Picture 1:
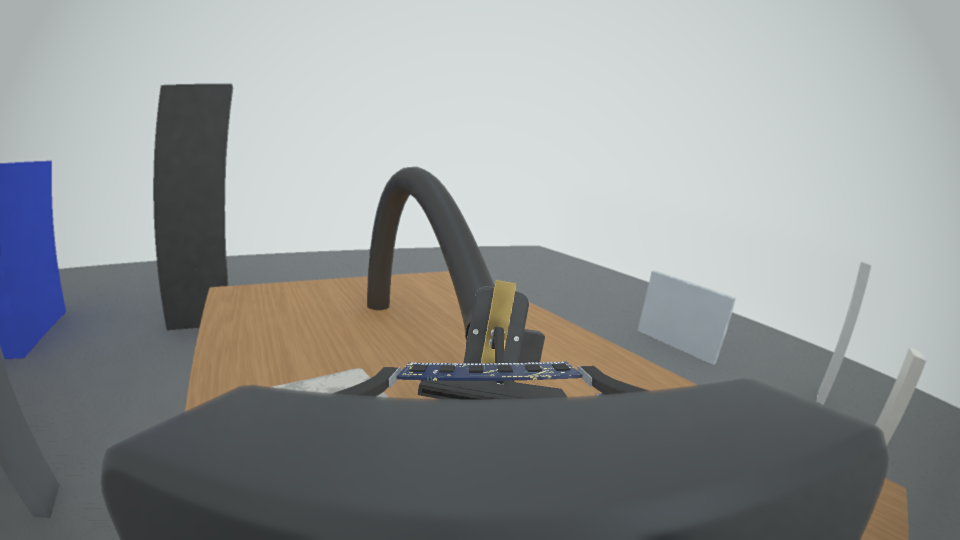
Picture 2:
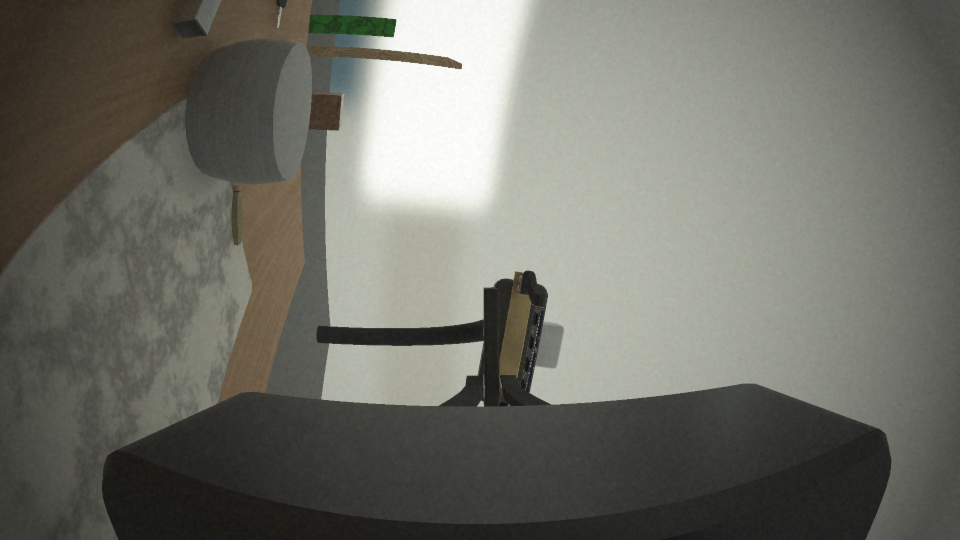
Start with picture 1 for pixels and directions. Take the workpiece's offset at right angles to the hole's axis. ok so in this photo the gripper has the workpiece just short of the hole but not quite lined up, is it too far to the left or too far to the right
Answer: too far to the left
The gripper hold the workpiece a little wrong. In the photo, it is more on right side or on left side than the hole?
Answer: Left side
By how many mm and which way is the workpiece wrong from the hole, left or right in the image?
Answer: 2.6 mm left
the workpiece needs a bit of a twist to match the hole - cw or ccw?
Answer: cw
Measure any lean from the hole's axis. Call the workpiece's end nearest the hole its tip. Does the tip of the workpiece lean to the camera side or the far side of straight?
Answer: It leans to the far side, by 2°.
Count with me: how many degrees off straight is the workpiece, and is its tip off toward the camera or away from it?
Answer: 2 degrees, away from the camera.
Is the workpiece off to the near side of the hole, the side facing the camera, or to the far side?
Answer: near
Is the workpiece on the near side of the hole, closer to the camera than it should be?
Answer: Yes
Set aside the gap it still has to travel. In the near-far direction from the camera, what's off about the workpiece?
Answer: It's too near the camera.
